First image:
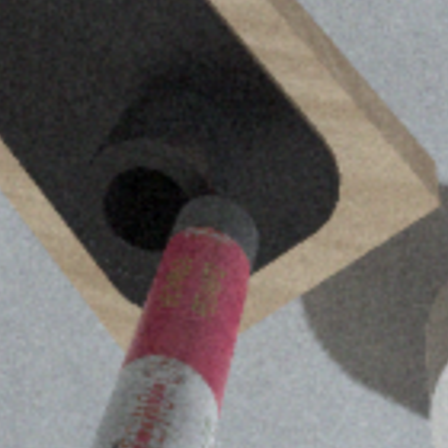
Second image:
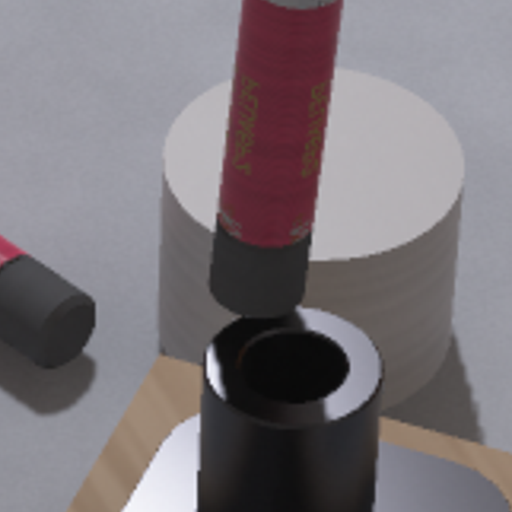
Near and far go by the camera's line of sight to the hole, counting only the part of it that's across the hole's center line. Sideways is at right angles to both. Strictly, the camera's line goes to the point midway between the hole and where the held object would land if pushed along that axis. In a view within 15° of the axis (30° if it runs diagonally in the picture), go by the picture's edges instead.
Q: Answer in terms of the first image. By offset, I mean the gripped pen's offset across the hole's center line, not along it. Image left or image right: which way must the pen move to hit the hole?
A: Image left
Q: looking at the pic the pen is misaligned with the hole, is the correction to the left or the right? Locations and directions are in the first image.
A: to the left
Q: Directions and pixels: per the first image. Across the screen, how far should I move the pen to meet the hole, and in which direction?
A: 9.7 mm to the left
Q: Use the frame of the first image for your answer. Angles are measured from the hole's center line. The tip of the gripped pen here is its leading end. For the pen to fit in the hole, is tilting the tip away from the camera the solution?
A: Yes
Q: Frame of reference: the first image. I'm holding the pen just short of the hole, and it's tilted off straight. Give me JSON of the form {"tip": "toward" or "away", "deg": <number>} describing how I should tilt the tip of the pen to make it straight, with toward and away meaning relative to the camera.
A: {"tip": "away", "deg": 4}
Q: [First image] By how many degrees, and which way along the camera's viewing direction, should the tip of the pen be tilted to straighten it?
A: 4° away from the camera
